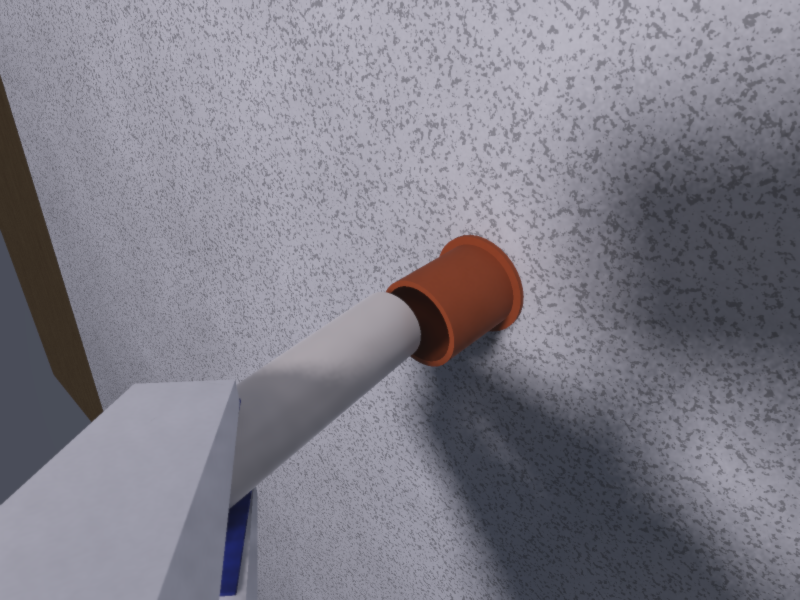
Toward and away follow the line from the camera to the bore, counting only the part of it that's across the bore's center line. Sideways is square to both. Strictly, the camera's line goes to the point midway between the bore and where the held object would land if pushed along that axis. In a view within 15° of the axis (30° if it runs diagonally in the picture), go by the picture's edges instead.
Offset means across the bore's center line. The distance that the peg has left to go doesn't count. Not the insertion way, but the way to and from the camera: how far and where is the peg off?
2.9 mm too far from the camera

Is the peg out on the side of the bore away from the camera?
Yes

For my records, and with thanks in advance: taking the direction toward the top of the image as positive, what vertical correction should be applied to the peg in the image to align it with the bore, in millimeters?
-3.2 mm

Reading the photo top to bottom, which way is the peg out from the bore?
Toward the top

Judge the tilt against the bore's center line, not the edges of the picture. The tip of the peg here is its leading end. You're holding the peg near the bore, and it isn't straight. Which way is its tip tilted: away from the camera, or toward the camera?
away

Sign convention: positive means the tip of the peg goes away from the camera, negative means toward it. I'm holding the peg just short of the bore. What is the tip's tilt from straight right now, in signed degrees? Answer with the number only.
8

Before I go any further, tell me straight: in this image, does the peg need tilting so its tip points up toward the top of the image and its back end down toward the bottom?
No

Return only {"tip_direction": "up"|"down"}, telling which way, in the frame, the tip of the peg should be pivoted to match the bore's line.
{"tip_direction": "down"}
